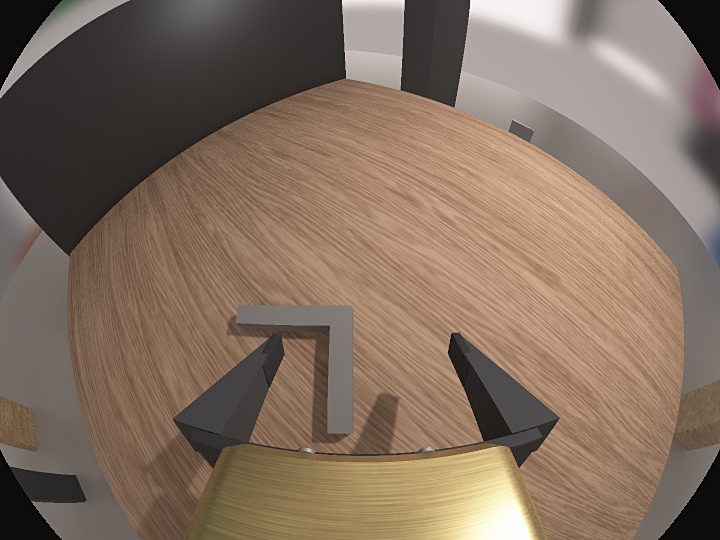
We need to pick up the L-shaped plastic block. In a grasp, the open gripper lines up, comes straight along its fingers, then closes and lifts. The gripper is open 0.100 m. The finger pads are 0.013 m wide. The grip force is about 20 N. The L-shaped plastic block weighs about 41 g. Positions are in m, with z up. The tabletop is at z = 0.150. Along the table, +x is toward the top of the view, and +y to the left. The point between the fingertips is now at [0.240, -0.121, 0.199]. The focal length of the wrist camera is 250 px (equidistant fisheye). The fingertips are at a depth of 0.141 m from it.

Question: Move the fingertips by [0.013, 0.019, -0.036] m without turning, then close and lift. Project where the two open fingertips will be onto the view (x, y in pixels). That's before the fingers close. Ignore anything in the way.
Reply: [276, 339] and [408, 341]

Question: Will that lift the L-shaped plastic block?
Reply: Yes

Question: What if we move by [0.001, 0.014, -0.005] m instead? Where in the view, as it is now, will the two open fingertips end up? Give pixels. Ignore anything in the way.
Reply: [265, 343] and [425, 344]

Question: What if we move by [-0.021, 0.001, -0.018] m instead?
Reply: [287, 382] and [442, 381]

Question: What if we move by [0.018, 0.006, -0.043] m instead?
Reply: [294, 336] and [422, 336]

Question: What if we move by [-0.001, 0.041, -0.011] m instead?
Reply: [233, 346] and [380, 353]

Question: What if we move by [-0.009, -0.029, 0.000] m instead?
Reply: [329, 360] and [492, 352]

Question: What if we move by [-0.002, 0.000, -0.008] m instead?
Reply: [286, 350] and [445, 349]
